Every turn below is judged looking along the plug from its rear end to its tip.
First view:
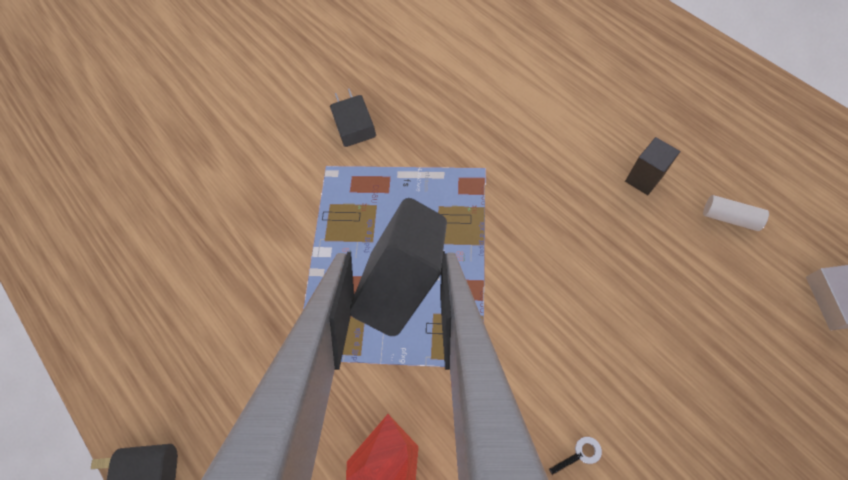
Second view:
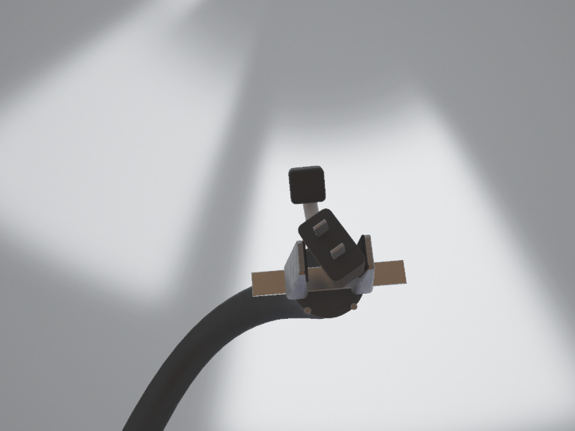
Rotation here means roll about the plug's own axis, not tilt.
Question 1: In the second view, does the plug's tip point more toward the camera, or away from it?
toward
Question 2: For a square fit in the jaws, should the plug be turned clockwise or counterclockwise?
counterclockwise
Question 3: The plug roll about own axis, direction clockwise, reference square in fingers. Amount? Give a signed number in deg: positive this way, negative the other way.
30
